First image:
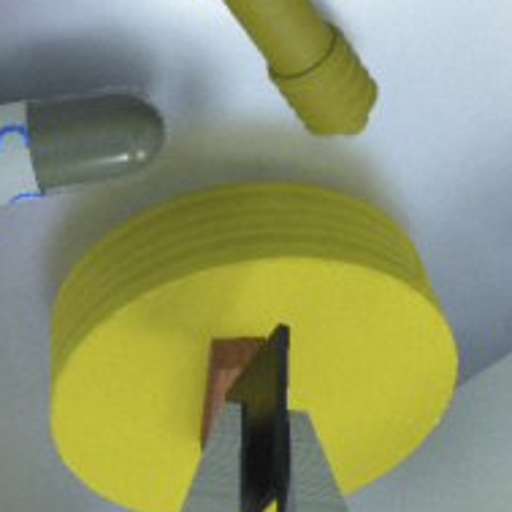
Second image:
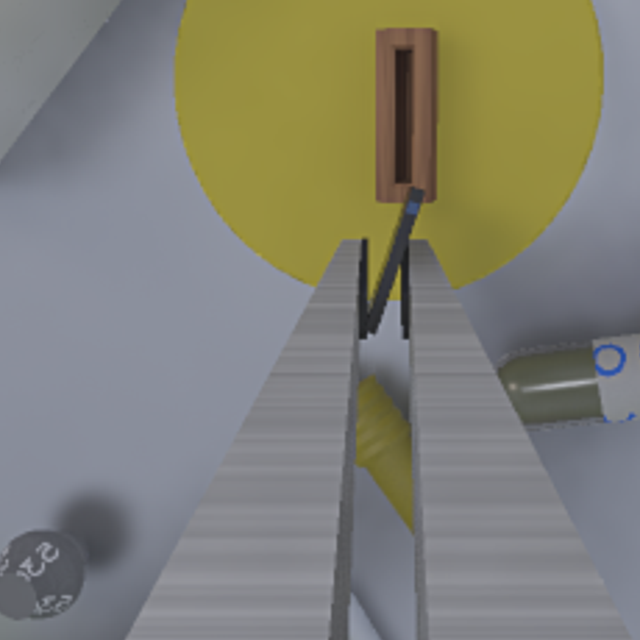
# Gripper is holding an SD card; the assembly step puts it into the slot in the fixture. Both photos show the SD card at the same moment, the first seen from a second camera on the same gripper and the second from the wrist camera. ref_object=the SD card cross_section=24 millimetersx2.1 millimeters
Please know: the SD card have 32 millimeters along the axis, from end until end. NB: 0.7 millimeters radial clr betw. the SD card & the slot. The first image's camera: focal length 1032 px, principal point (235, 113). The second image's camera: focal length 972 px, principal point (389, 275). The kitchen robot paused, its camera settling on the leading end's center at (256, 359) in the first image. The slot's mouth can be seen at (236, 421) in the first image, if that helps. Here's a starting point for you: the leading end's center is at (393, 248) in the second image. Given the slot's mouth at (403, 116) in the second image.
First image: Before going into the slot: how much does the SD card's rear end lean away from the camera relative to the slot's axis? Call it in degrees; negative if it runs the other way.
2
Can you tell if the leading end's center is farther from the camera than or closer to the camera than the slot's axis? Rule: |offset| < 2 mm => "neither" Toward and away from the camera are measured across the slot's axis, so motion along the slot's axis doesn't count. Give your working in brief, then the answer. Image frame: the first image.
Leading end at (256, 359), slot at (236, 421)
Gap along the axis ≈ 4.9 mm
Pushed straight in, it lands at (252, 339)
Its miss has a component of 76.8 px closer to the camera
Scale that way ≈ 3.24 px/mm
Offset = 76.8 / 3.24 = 23.7 mm
Answer: closer
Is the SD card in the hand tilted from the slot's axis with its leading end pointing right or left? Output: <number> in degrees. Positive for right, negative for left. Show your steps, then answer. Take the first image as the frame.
Leading end at (256, 359)
20 mm back along its center line: (250, 457)
If it were straight, that would be at (275, 452)
The difference has a component of 25.5 px left
At about 5.93 px/mm, that's 25.5 / 5.93 = 4.3 mm
Its rear end leans asin(4.3 / 20) = 12° that way, so its leading end points right
Answer: 12
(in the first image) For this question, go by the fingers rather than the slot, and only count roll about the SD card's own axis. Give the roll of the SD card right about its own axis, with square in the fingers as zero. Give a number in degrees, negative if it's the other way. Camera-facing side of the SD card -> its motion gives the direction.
19
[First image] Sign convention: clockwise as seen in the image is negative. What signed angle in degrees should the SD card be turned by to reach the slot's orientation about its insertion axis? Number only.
18
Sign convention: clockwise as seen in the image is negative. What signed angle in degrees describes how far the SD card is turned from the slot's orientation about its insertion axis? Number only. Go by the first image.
-18
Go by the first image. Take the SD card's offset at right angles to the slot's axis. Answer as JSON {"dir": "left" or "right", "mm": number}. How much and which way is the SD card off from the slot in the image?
{"dir": "right", "mm": 6.0}
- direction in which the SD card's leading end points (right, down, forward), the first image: [0.07, -0.64, 0.76]
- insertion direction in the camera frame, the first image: [-0.14, -0.60, 0.79]
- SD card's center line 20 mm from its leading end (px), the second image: (394, 256)
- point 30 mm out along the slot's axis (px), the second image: (366, 118)
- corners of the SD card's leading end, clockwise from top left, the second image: (409, 186), (419, 189), (378, 309), (367, 306)
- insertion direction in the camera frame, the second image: [0.20, -0.16, 0.96]
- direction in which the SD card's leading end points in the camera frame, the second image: [0.00, -0.09, 1.00]
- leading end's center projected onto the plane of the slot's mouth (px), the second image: (398, 244)
